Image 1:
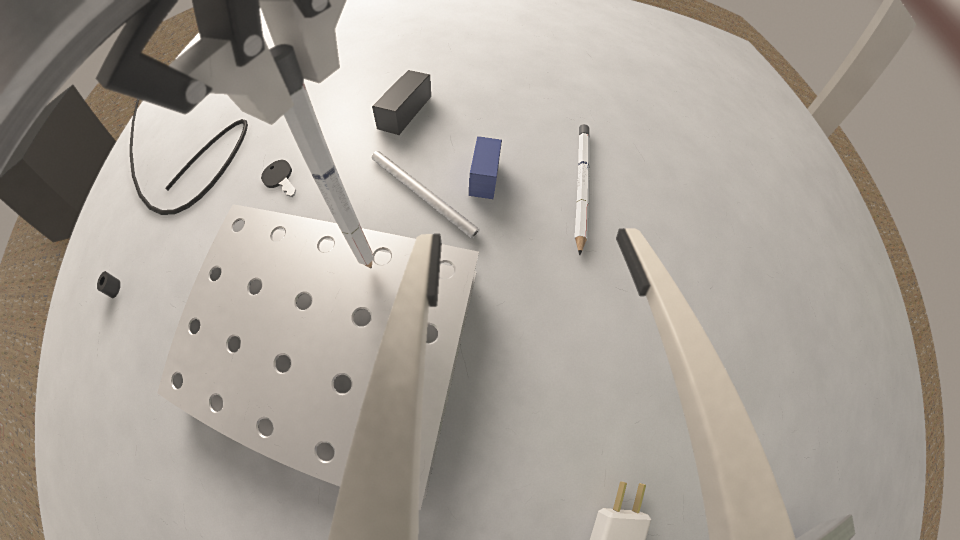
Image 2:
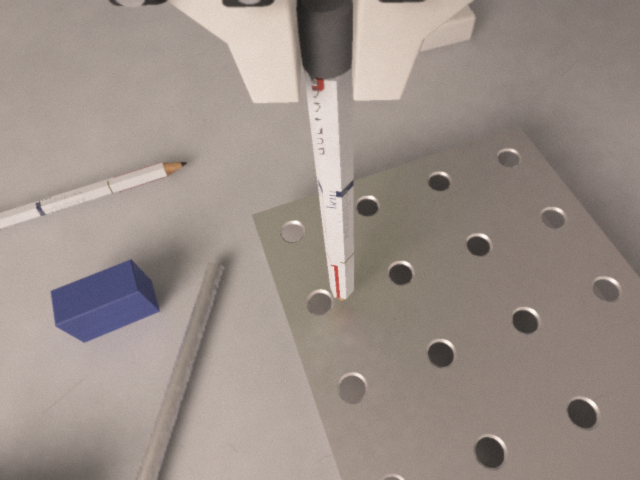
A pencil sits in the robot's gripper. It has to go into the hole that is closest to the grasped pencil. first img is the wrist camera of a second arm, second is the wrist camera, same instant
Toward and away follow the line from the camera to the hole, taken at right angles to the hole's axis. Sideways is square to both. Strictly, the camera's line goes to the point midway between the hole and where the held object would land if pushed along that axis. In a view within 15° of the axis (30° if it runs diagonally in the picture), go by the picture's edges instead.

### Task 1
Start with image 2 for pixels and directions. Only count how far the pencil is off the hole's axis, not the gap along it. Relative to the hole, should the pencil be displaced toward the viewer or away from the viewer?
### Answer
Away from the viewer

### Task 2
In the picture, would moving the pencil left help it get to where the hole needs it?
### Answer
Yes

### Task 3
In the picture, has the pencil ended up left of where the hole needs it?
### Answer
No
